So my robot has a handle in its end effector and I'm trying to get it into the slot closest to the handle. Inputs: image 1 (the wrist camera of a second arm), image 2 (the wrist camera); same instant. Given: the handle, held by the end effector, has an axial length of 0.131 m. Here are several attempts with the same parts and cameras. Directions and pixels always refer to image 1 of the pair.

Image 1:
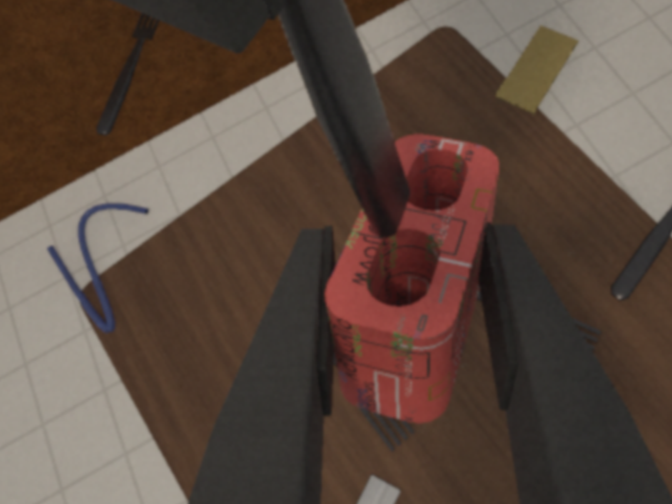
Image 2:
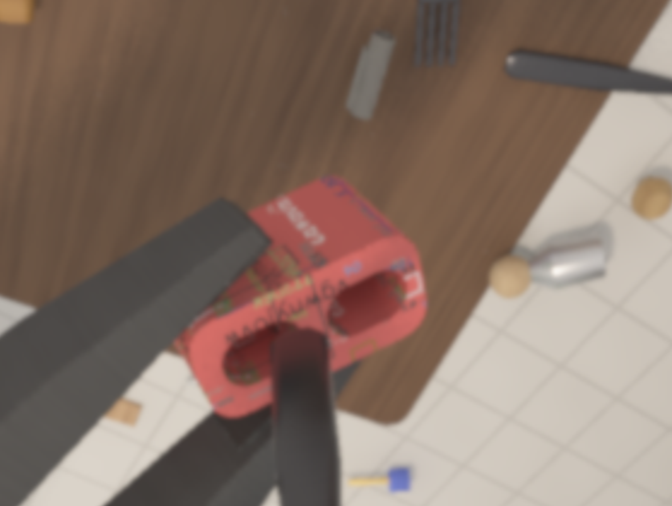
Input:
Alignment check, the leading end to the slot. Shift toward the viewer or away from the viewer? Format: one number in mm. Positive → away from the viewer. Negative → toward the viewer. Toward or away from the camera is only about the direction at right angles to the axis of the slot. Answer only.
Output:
-8.8
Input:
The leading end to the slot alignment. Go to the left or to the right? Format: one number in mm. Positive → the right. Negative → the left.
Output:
1.7
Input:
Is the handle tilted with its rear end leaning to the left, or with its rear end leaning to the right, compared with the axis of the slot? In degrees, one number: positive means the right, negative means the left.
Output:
-9
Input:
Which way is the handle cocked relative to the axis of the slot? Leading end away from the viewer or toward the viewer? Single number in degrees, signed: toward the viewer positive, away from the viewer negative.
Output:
-17
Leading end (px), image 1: [394, 216]
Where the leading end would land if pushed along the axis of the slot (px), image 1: [394, 233]
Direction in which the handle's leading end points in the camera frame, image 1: [0.15, 0.40, 0.90]
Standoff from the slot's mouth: 5.4 mm

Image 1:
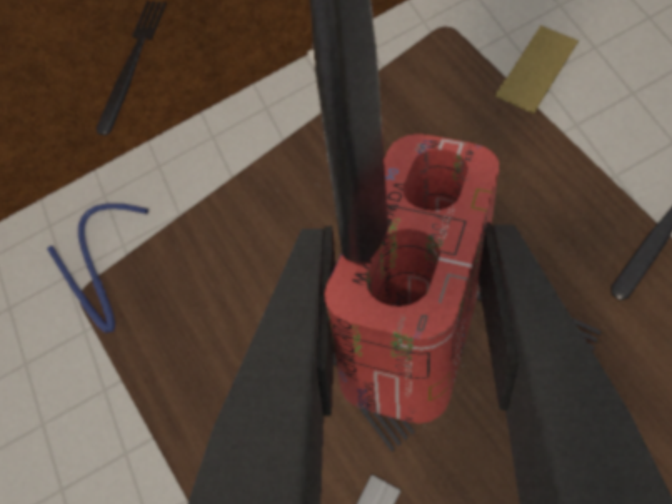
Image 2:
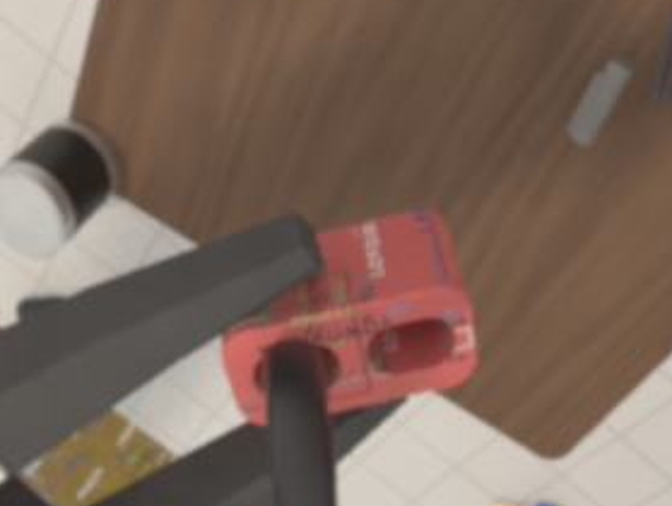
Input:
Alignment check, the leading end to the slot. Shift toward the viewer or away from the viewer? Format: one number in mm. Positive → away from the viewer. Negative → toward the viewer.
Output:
-3.1
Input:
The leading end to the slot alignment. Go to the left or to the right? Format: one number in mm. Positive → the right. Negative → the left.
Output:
7.4
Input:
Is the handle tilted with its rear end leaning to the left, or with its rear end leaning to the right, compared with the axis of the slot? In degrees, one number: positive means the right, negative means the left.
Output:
-1
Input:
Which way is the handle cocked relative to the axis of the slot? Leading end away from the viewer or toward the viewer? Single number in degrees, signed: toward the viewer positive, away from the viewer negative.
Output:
2
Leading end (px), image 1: [367, 252]
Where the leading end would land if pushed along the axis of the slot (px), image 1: [367, 256]
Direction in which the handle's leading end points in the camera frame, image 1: [0.03, 0.68, 0.73]
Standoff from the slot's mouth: 1.2 mm
